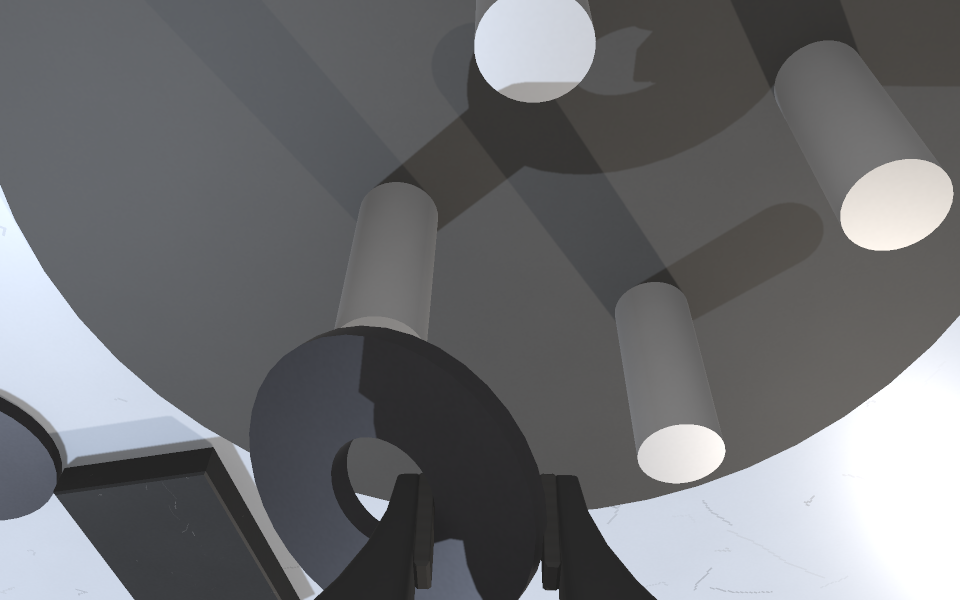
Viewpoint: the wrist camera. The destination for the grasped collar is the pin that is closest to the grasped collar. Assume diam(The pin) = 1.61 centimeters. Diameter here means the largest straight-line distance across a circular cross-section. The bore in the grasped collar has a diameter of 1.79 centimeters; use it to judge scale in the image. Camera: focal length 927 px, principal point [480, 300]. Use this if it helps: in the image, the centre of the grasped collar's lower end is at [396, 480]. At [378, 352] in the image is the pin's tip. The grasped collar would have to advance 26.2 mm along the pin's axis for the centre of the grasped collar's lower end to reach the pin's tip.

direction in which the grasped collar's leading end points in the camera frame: [0.46, -0.31, 0.83]
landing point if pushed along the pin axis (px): [409, 361]
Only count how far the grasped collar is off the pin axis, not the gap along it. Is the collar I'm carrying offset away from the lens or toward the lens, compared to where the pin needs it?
It's offset away from the lens.
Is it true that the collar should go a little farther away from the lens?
No
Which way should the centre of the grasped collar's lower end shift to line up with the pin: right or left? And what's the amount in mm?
5.4 mm left
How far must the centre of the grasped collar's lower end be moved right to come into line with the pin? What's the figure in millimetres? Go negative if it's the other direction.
-5.4
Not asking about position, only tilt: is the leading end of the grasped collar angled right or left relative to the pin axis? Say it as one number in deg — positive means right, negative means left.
29
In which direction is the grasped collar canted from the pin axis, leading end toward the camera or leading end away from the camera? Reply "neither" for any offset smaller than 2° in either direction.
away
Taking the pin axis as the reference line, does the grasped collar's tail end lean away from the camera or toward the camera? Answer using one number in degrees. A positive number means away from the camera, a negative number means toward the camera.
-13
